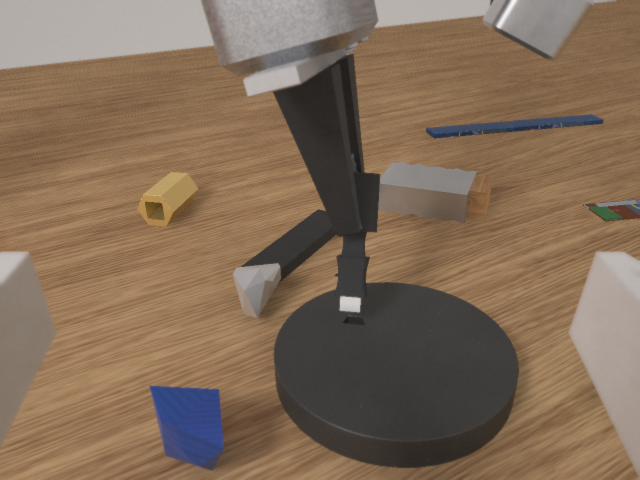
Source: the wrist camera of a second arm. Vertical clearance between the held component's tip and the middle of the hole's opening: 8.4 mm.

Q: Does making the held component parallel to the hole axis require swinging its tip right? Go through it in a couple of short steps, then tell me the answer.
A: Tip at (350, 310)
50 mm back along its center line: (356, 200)
If it were straight, that would be at (351, 211)
The difference has a component of 4.9 px right
At about 2.33 px/mm, that's 4.9 / 2.33 = 2.1 mm
Its rear end leans asin(2.1 / 50) = 2° that way, so its tip points left
Answer: Yes

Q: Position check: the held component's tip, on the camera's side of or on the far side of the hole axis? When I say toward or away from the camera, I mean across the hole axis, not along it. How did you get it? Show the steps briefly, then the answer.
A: Tip at (350, 310), hole at (354, 319)
Gap along the axis ≈ 8.4 mm
Pushed straight in, it lands at (350, 325)
Its miss has a component of 5.9 px towards the camera
Scale that way ≈ 1.3 px/mm
Offset = 5.9 / 1.3 = 4.5 mm
Answer: Camera's side

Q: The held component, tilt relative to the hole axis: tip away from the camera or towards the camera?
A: Towards
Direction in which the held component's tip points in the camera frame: [-0.05, 1.00, 0.05]
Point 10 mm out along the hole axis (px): (354, 302)
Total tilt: 26°
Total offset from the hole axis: 4.9 mm
